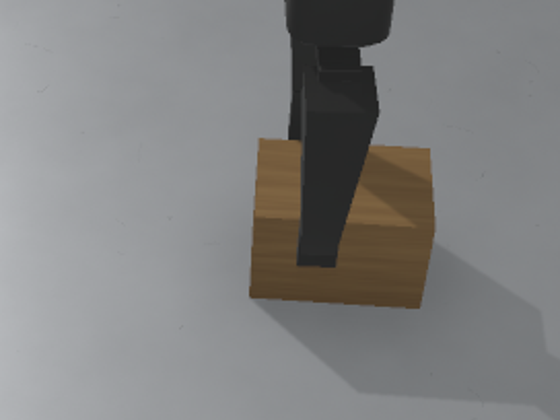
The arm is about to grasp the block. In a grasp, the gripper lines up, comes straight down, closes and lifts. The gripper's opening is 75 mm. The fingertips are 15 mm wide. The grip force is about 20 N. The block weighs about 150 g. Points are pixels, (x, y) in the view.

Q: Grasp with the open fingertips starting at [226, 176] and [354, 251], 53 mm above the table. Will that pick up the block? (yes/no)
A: no
